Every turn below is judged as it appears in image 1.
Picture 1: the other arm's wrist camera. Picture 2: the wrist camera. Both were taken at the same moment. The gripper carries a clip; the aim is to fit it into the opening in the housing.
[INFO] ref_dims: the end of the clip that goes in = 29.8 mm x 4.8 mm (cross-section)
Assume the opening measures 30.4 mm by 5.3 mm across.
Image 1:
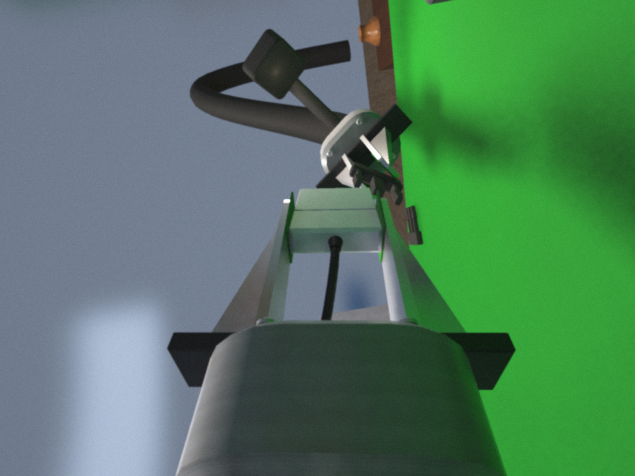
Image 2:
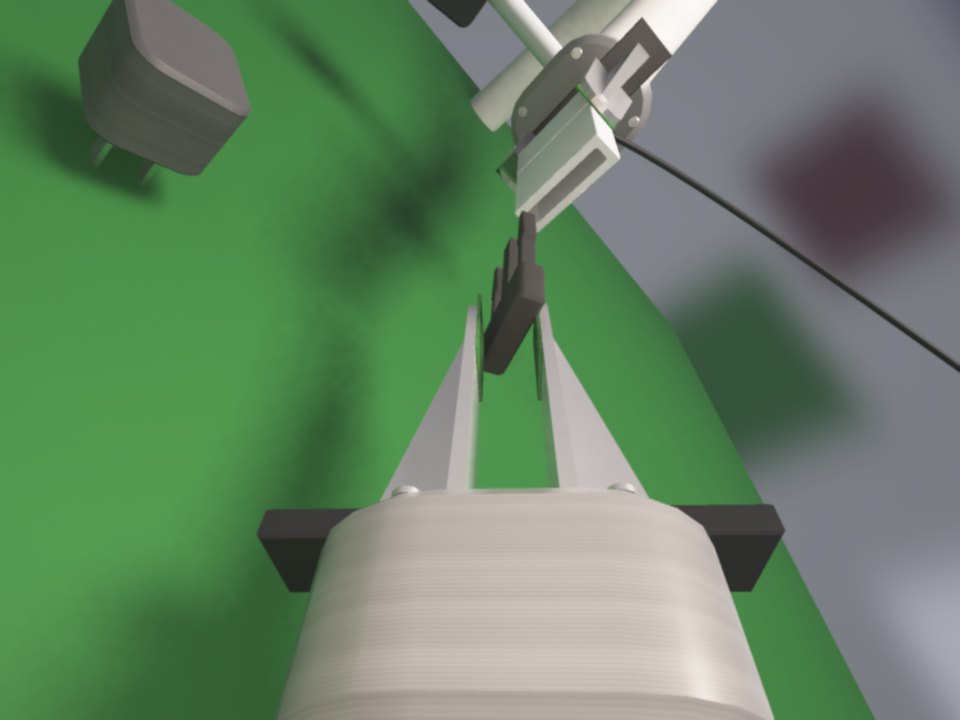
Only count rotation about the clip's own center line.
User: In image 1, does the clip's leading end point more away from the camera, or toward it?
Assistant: toward
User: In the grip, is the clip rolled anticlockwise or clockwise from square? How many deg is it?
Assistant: anticlockwise, 22°
